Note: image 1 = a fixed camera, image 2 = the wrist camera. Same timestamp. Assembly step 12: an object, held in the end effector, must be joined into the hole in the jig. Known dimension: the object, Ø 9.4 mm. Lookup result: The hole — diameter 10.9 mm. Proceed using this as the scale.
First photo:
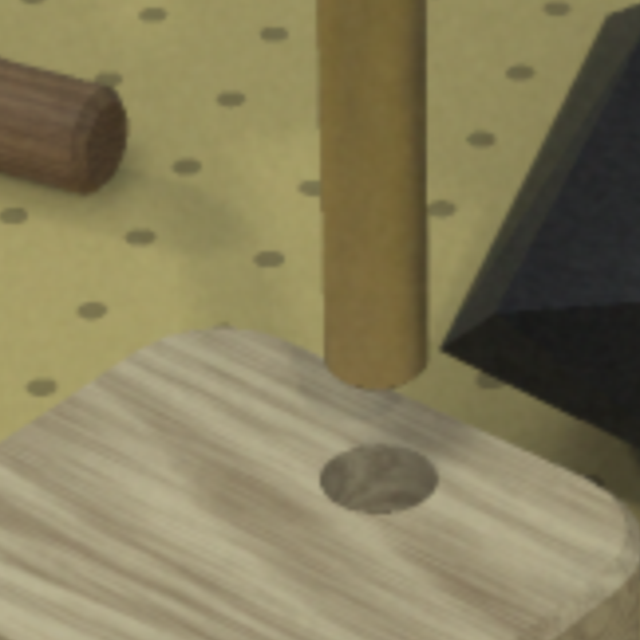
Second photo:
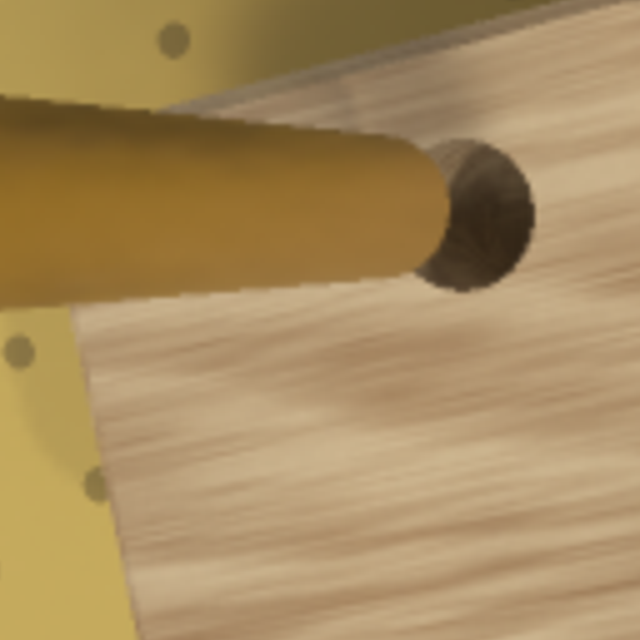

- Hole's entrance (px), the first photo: (379, 478)
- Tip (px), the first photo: (376, 366)
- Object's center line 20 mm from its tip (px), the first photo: (373, 176)
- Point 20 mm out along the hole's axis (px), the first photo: (374, 295)
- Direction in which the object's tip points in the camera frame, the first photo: [0.00, 0.72, 0.69]
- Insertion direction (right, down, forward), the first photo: [0.01, 0.72, 0.69]
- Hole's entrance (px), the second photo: (461, 215)
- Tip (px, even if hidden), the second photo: (386, 207)
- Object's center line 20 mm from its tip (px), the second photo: (243, 205)
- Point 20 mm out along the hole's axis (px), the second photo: (344, 217)
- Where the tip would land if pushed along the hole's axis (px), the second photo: (450, 206)
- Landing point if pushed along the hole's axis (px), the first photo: (379, 472)
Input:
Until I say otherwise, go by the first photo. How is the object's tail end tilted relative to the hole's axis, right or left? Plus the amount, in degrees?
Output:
0.4° right
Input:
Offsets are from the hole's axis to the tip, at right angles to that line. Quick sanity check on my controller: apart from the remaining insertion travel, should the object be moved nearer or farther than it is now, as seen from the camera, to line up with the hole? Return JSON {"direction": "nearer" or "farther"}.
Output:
{"direction": "nearer"}
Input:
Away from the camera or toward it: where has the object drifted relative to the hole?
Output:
Away from it
